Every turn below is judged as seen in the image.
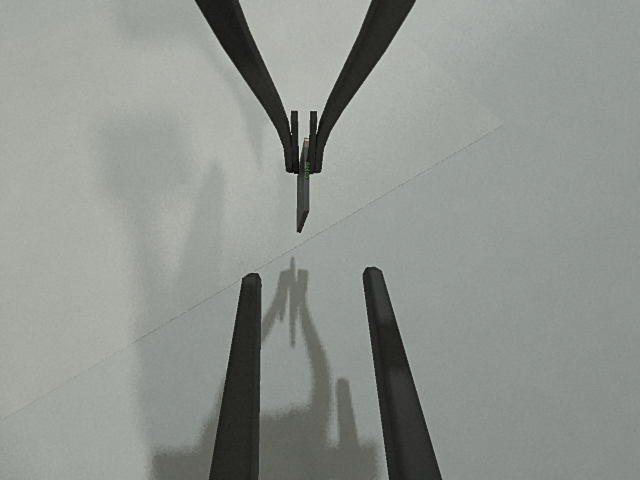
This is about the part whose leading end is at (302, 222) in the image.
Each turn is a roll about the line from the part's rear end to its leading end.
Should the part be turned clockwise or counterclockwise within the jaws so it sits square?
Counterclockwise
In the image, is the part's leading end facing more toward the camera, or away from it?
Toward
